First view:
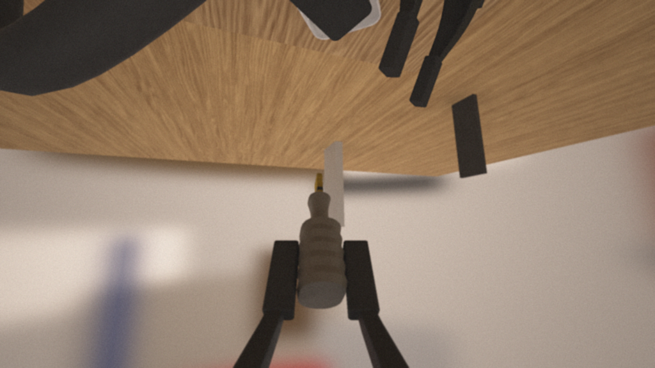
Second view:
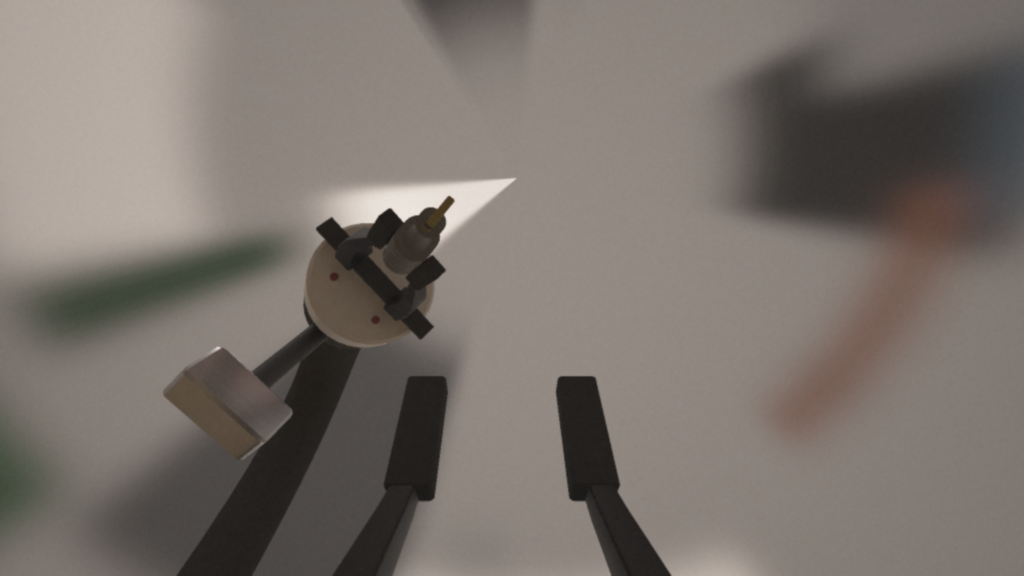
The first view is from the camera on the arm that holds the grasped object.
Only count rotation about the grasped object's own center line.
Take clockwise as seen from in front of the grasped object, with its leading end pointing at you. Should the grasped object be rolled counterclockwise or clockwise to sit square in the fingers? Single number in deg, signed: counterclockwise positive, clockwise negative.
-9.7
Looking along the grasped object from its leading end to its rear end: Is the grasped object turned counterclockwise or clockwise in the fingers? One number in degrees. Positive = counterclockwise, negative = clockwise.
9.7
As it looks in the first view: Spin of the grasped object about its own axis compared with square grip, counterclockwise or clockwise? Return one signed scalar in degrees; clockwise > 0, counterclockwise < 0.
9.7
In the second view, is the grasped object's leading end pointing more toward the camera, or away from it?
toward
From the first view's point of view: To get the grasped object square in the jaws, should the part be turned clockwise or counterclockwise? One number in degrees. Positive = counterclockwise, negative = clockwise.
9.7
